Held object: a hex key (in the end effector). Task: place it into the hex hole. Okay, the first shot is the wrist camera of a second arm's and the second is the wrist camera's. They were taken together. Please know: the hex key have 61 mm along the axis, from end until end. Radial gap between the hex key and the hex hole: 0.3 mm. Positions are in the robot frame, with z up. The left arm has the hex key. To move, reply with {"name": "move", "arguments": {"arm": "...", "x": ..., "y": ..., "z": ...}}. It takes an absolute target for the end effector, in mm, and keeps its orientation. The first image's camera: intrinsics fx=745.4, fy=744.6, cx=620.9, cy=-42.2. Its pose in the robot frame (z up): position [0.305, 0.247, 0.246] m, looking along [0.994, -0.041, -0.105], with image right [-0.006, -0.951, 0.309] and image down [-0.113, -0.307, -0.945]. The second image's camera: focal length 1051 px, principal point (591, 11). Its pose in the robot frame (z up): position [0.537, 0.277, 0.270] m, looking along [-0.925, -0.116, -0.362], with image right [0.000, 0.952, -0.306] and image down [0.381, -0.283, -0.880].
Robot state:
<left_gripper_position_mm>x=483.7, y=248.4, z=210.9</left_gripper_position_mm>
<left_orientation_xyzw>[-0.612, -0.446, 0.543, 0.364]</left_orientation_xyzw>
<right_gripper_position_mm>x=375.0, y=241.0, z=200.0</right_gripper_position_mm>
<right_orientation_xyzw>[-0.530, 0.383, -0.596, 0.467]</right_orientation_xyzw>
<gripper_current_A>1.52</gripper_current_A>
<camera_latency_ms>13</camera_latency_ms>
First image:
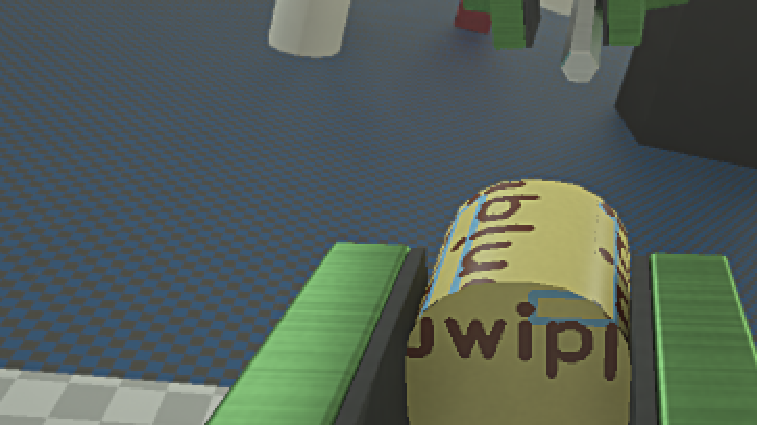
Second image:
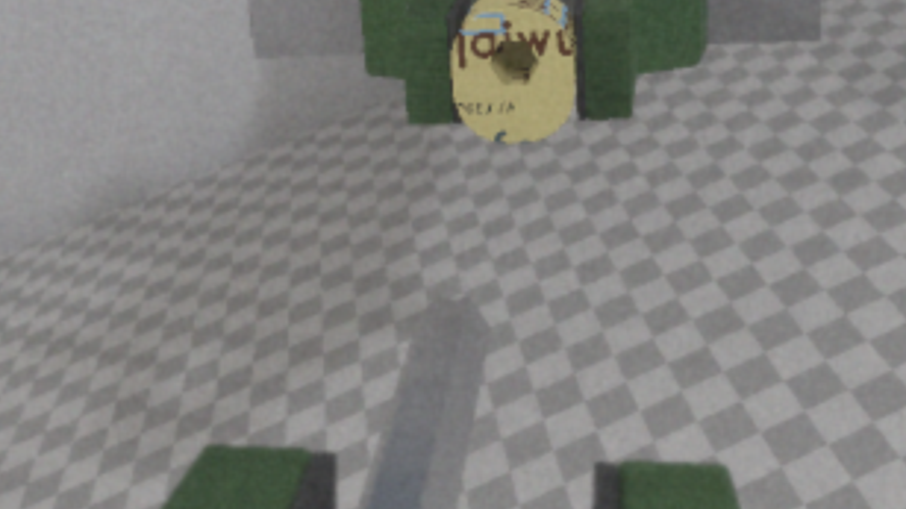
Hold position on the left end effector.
{"name": "move", "arguments": {"arm": "left", "x": 483.7, "y": 248.4, "z": 210.9}}

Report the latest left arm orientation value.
[-0.612, -0.446, 0.543, 0.364]
